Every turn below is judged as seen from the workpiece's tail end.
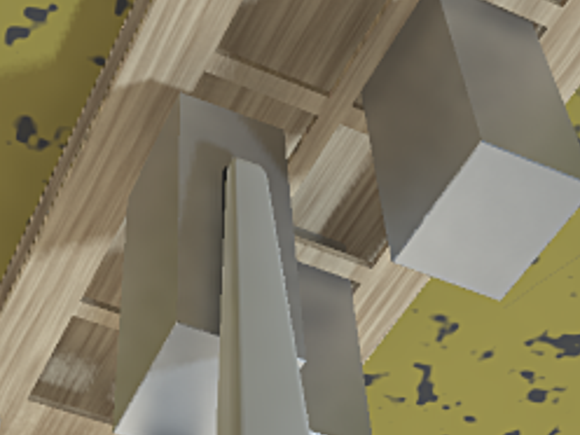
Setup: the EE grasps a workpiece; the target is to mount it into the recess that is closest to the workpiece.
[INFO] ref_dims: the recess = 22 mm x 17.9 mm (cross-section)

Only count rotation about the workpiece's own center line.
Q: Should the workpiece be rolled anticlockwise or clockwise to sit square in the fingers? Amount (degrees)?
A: 0.0°
